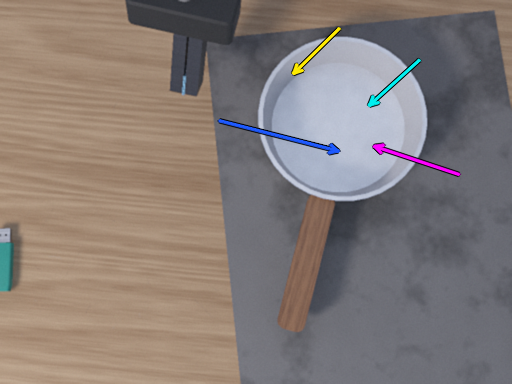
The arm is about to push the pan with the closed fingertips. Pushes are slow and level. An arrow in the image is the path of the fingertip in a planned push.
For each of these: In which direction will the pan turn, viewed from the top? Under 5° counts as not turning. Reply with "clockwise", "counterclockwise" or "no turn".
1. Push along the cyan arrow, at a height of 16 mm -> no turn
